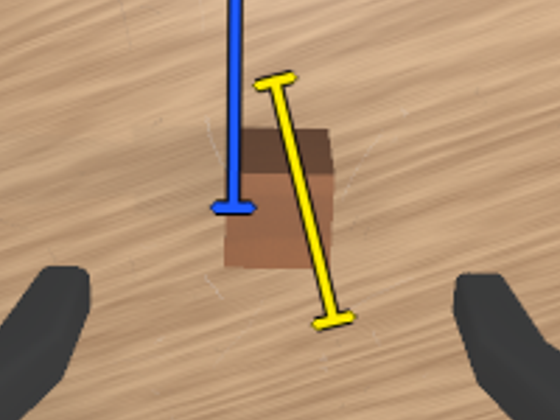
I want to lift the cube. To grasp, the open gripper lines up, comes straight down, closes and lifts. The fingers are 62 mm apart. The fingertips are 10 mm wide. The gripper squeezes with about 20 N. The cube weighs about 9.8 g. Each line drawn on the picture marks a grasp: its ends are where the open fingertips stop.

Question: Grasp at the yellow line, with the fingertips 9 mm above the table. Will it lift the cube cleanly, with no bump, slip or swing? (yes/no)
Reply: yes
